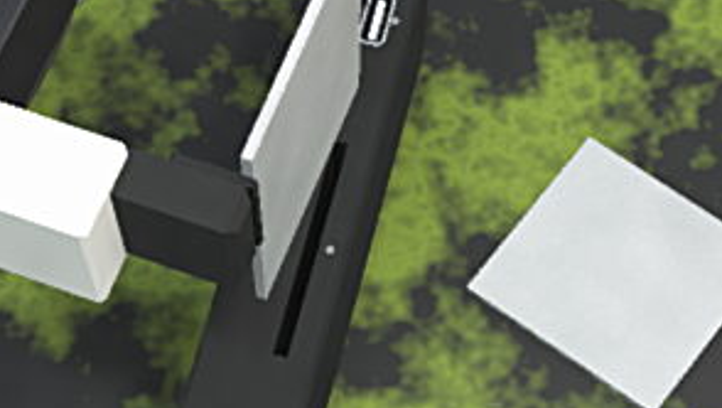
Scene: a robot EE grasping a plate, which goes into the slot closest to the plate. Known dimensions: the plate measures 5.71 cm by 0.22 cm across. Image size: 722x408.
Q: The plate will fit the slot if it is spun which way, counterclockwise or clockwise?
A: counterclockwise
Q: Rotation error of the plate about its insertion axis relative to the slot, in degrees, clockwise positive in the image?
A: +6.7
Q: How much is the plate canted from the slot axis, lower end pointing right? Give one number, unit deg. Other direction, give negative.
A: 0.0
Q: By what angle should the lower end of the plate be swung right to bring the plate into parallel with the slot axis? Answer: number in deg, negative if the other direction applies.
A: 0.0
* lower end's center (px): (308, 188)
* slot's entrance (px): (311, 246)
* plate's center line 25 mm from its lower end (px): (306, 129)
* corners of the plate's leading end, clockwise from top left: (349, 83), (358, 86), (266, 298), (256, 295)
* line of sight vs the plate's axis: 28.8 degrees
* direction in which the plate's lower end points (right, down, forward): [0.03, 0.33, 0.94]
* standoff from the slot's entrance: 28.2 mm
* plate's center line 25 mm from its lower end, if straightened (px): (306, 129)
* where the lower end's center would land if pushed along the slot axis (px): (311, 246)
